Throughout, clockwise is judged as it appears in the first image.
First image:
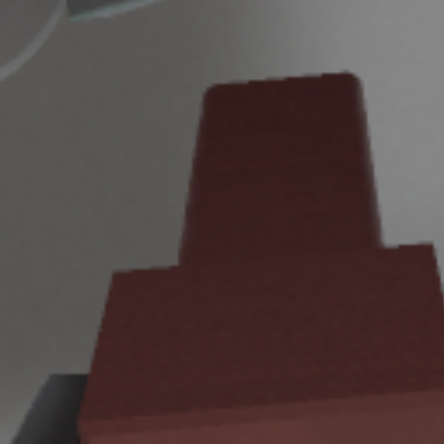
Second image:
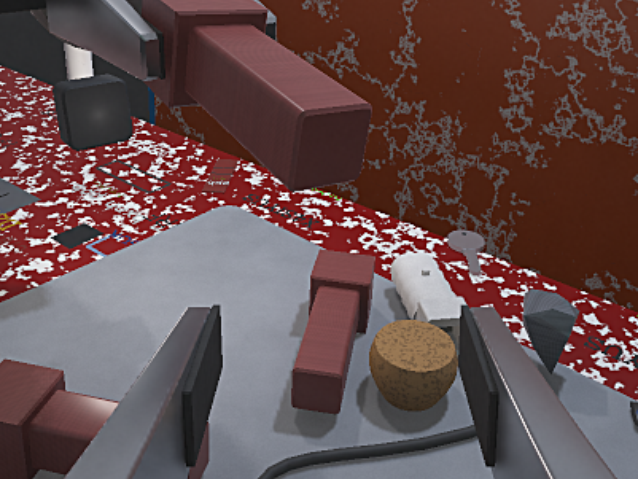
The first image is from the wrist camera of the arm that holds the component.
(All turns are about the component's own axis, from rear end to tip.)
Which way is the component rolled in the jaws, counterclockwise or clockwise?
Counterclockwise
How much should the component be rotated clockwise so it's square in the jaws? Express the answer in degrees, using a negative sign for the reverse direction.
+6
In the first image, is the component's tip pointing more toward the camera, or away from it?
Away
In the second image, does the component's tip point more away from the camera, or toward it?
Toward
